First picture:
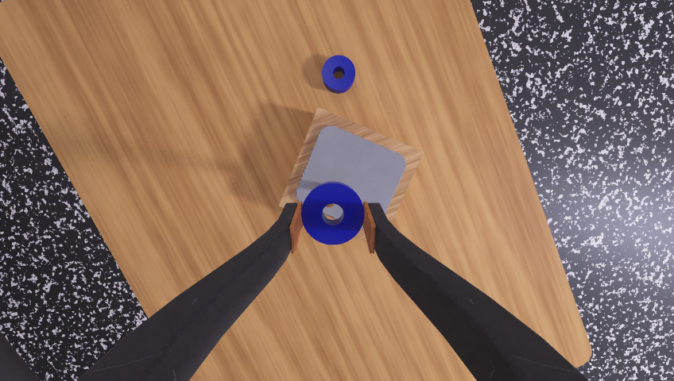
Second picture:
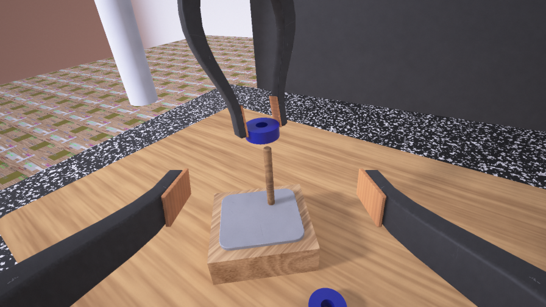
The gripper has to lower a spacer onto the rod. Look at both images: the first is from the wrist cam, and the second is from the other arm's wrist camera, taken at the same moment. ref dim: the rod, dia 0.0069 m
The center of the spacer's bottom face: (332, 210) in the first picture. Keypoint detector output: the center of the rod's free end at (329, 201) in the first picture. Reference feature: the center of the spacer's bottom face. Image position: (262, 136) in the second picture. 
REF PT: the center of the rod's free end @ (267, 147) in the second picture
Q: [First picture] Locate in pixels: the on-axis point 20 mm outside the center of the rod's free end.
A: (328, 208)
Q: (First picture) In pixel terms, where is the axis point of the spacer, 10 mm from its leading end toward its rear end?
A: (332, 214)
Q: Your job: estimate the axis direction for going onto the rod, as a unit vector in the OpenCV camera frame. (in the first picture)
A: [0.00, -0.11, 0.99]
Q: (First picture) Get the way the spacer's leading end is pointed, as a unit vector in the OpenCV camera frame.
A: [0.01, -0.12, 0.99]
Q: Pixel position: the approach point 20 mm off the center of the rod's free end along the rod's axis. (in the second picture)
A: (265, 126)
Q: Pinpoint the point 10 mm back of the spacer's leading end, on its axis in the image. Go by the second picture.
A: (261, 125)
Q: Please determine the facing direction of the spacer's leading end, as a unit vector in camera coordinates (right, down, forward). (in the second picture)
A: [0.05, 0.84, 0.54]
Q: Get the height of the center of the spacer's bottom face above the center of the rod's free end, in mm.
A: 10.4 mm
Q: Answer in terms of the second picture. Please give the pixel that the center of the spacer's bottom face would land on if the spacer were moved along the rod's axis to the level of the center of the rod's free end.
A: (263, 147)
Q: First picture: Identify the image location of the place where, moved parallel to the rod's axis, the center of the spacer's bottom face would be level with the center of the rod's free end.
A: (332, 206)
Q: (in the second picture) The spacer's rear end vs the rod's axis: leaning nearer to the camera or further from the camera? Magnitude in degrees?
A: further, 1 degree
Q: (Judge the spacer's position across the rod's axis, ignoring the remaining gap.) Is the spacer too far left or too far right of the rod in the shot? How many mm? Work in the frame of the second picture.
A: Left, 2.9 mm
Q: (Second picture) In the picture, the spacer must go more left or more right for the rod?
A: More right
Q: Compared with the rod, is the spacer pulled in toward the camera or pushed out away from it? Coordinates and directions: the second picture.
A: Pushed out
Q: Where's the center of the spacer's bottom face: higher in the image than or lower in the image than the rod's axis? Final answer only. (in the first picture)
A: lower
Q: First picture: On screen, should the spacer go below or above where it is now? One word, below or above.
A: above
